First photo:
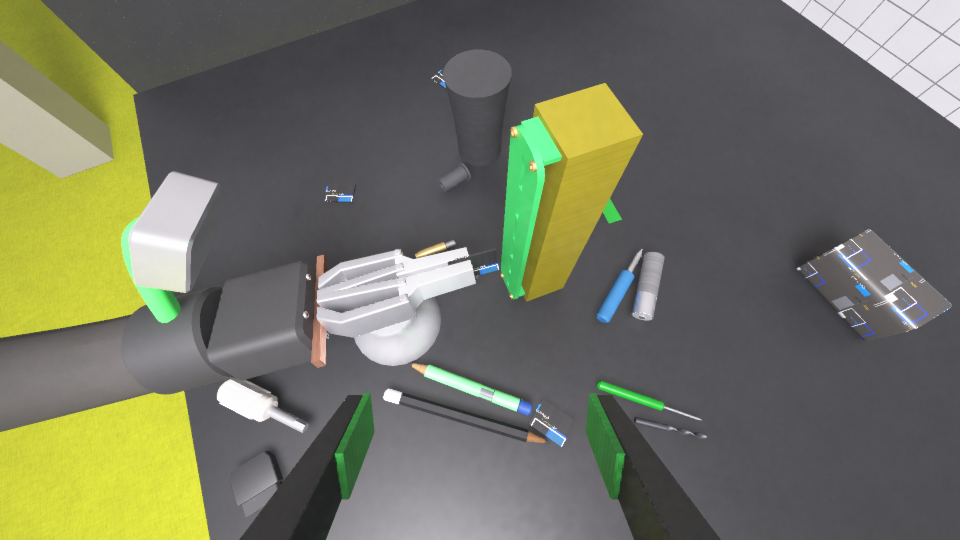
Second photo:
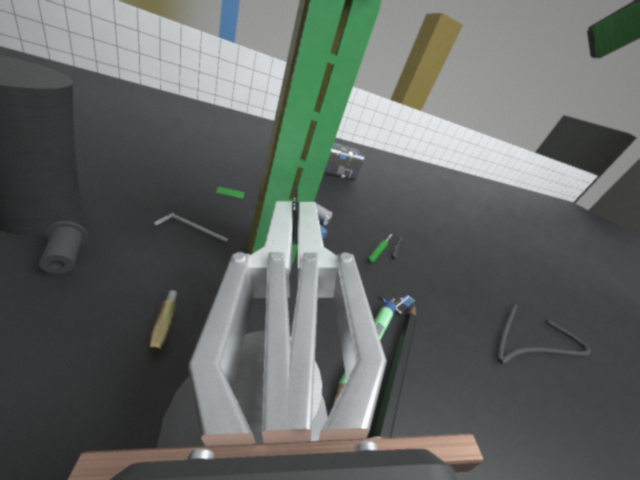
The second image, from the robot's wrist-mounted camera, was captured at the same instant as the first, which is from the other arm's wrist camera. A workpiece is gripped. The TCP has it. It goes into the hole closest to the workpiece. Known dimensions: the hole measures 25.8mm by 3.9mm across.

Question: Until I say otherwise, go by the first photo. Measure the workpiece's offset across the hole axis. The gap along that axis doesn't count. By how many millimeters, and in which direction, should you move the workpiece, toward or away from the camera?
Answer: 4 mm toward the camera

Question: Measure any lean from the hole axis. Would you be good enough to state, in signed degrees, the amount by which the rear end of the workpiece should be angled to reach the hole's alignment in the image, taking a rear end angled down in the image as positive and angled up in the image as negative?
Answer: +4°

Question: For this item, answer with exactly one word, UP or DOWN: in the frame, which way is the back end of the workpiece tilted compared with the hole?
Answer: UP

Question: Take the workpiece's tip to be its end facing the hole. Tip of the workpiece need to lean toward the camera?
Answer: No

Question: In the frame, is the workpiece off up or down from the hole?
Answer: down
